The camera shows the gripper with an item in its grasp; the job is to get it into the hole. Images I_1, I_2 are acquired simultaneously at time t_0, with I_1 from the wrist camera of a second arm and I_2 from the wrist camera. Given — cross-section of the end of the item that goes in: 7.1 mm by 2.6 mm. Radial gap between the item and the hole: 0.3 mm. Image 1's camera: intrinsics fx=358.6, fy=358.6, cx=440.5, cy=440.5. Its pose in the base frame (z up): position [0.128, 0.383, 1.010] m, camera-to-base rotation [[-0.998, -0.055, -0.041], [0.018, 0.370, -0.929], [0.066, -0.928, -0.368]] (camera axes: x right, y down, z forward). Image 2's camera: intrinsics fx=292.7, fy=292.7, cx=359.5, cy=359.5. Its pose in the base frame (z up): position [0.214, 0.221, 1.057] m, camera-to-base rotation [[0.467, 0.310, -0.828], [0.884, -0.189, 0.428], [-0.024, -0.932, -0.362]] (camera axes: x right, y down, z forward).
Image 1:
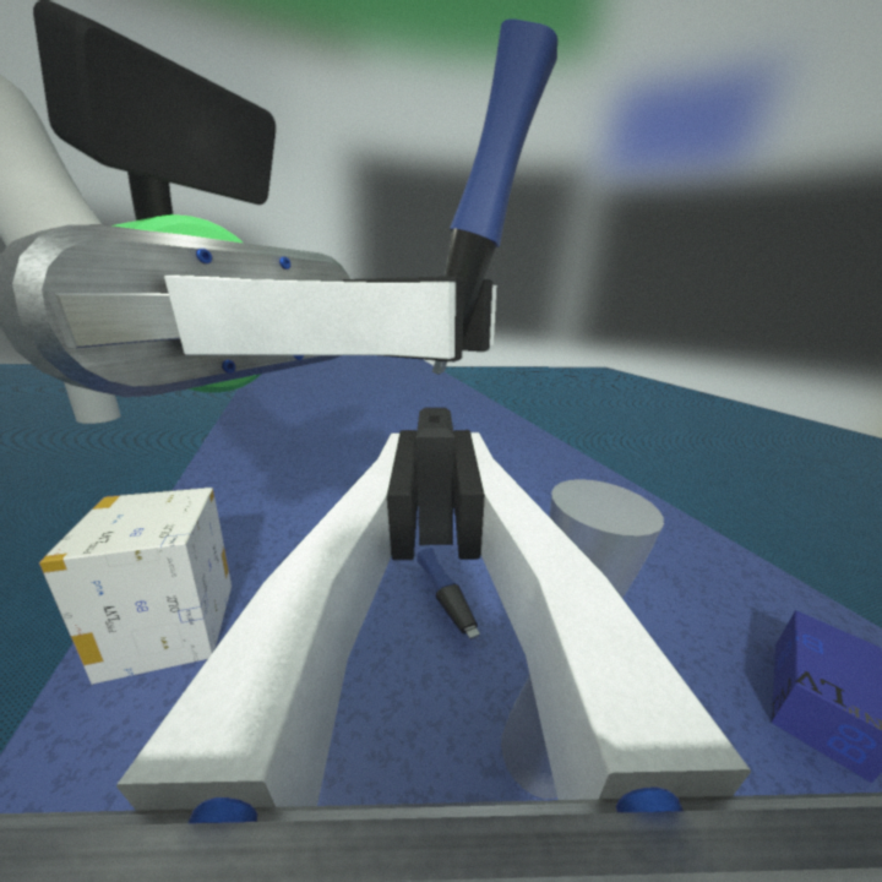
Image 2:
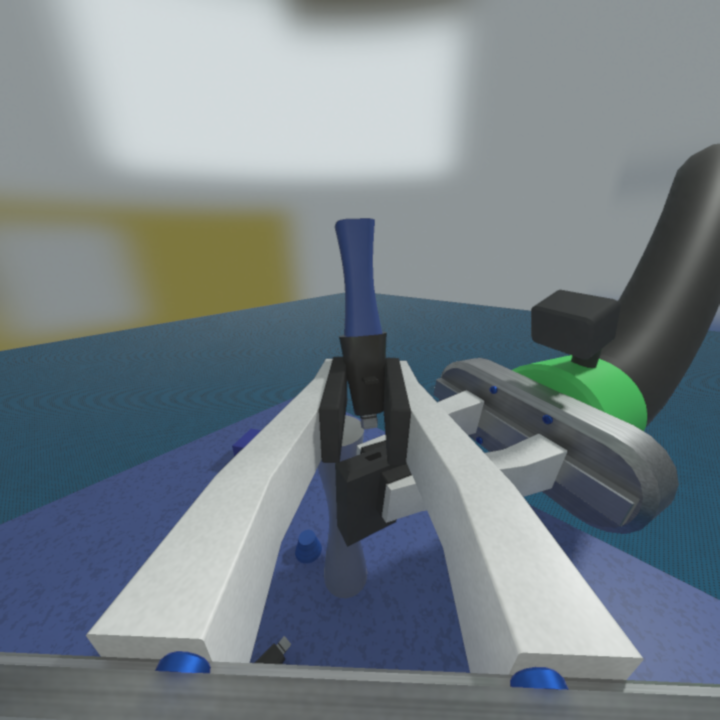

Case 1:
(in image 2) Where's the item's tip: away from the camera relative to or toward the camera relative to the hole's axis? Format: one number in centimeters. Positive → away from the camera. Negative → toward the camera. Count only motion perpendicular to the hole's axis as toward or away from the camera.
+0.04
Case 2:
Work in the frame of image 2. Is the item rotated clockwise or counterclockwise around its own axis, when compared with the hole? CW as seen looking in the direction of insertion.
clockwise
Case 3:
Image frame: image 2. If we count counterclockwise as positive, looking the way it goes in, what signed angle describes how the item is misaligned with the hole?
-17°
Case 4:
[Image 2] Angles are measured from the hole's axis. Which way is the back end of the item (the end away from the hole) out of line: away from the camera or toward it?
Away from the camera
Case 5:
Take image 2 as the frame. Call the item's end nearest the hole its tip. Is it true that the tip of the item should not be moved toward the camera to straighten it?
Yes
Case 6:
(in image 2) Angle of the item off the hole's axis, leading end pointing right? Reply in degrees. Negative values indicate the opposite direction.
+6
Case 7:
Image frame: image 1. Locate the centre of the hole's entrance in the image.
(434, 418)
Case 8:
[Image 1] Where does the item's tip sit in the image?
(438, 371)
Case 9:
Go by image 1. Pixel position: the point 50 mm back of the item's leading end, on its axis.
(489, 187)
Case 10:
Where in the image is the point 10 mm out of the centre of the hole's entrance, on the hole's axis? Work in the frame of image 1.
(433, 388)
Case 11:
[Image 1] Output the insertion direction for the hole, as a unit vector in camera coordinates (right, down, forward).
[0.00, 0.93, 0.37]
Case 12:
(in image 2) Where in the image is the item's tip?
(369, 427)
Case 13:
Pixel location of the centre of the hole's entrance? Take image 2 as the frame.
(373, 456)
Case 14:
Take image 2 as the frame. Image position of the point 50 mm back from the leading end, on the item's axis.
(360, 303)
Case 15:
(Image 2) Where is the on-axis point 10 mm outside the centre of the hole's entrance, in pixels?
(374, 438)
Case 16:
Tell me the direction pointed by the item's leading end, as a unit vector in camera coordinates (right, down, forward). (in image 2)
[0.08, 0.98, 0.17]
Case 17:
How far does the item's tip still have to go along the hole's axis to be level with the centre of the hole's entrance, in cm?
1.49 cm
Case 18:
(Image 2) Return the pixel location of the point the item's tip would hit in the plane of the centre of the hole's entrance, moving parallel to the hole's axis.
(369, 455)
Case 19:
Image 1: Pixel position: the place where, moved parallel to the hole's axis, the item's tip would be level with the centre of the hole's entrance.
(438, 417)
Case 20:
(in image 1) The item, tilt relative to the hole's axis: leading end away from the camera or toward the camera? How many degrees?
away, 2°
